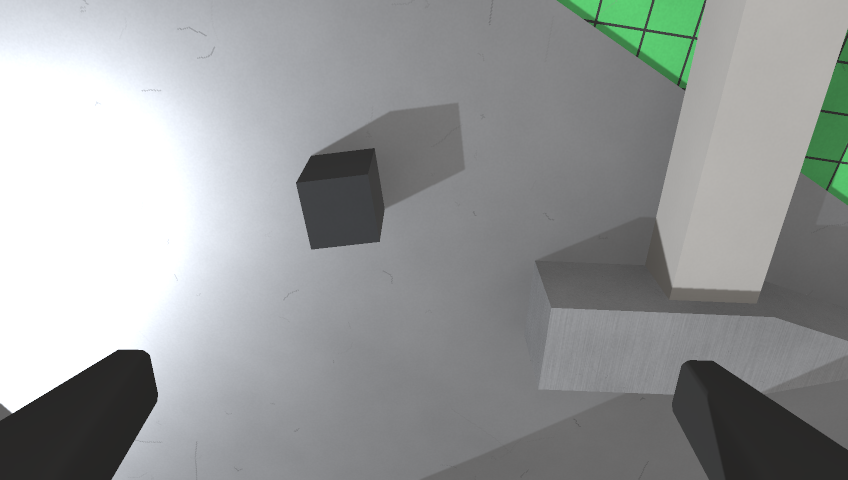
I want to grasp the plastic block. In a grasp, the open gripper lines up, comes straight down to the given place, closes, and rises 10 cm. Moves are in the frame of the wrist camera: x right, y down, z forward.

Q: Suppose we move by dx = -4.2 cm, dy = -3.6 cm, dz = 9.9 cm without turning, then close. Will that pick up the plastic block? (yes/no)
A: yes

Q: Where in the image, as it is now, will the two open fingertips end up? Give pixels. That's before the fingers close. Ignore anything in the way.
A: (160, 192) and (417, 197)

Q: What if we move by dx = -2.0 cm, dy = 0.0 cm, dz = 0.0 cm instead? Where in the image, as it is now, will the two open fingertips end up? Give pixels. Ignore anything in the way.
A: (26, 375) and (549, 384)

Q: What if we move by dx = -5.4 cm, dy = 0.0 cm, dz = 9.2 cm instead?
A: (112, 308) and (379, 313)
